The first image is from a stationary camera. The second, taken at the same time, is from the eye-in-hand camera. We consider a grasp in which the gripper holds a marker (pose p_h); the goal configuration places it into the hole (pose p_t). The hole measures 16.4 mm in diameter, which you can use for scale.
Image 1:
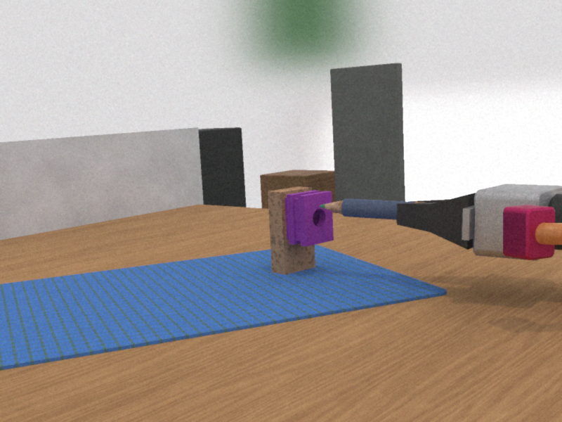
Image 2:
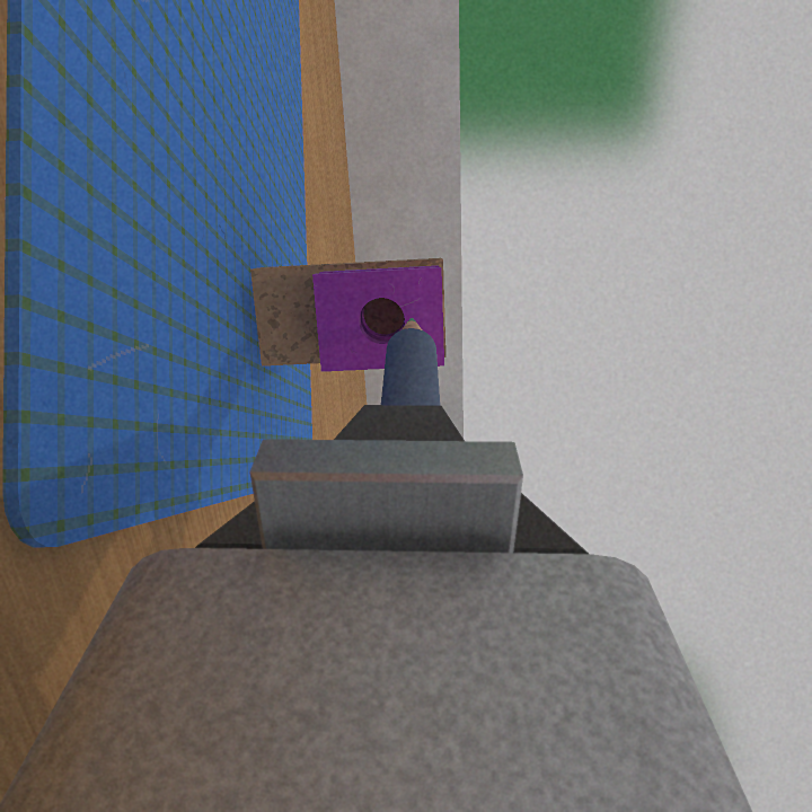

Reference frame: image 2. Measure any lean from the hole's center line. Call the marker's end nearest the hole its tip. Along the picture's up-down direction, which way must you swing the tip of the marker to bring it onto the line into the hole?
Downward
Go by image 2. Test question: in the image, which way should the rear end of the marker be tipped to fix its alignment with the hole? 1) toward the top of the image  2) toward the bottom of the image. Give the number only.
1
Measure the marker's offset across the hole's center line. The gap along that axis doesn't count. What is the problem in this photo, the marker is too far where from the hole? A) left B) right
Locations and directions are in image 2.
B
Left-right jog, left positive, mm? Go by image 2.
10.7 mm
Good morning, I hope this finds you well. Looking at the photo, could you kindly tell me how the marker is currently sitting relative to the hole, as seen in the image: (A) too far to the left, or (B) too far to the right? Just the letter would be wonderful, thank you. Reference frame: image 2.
B
